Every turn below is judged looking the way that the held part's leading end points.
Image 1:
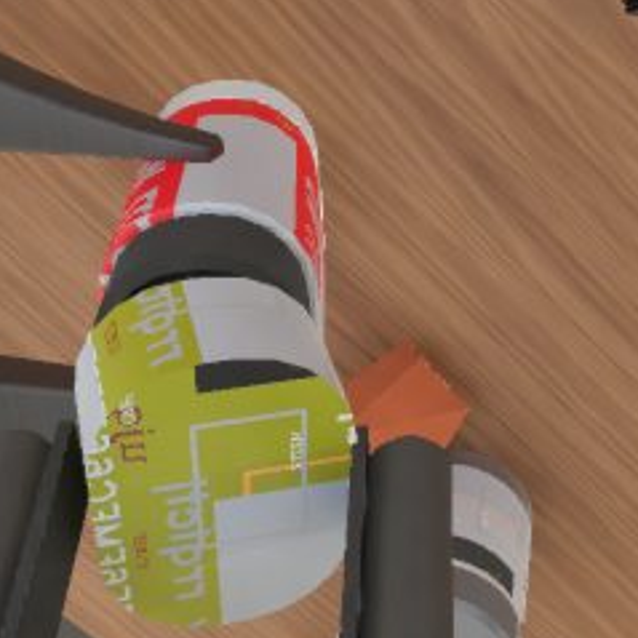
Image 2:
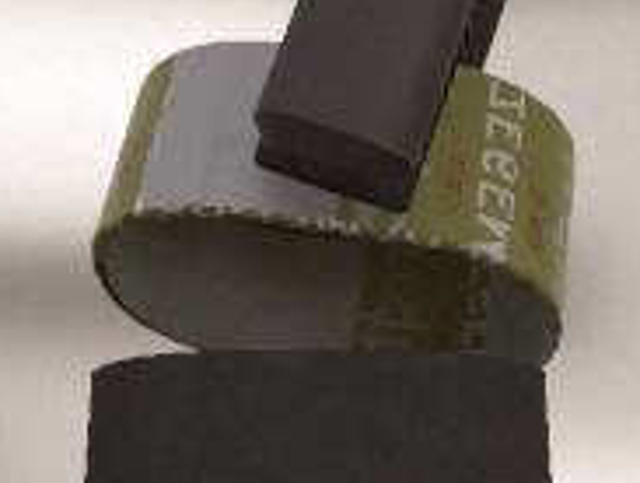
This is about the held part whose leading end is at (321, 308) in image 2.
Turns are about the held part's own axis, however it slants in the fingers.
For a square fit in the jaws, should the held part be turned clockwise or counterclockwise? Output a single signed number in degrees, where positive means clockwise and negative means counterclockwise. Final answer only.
-2
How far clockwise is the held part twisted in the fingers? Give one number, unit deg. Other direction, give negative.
2
